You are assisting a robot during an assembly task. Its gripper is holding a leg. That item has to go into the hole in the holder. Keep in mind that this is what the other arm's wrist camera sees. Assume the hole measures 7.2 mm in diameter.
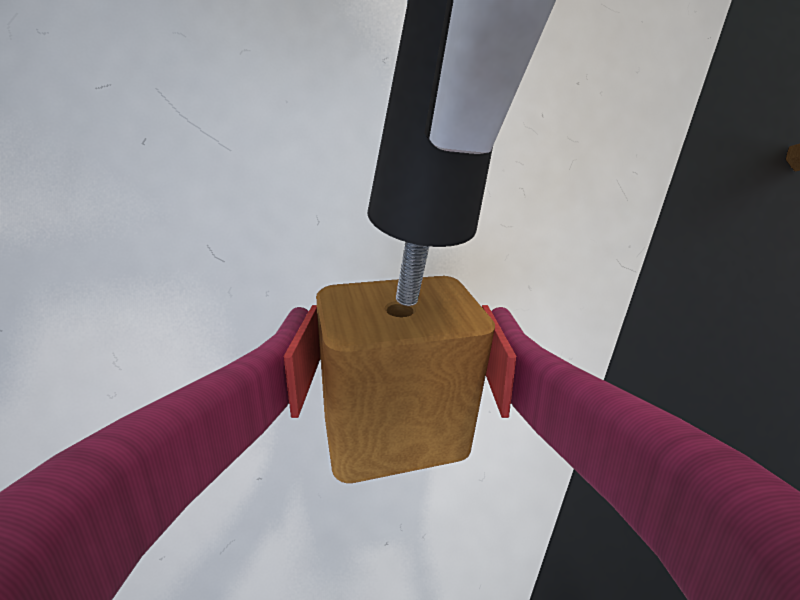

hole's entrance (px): [400, 308]
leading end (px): [406, 299]
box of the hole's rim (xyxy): [386, 302, 413, 316]
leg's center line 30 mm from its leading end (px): [427, 190]
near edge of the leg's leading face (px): [406, 306]
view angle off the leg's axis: 53.3°
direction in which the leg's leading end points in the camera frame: [-0.14, 0.79, 0.60]
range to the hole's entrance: 10.6 cm
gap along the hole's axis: 2.8 mm
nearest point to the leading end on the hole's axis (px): [400, 299]
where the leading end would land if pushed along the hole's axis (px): [406, 308]
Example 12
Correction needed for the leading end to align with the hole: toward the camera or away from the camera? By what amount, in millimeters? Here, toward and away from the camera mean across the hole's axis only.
toward, 0.3 mm
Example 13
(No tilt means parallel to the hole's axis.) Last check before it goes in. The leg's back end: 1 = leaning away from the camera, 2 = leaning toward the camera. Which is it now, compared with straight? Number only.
2
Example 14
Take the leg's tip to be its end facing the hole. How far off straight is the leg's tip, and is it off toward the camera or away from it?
7.1°, away from the camera
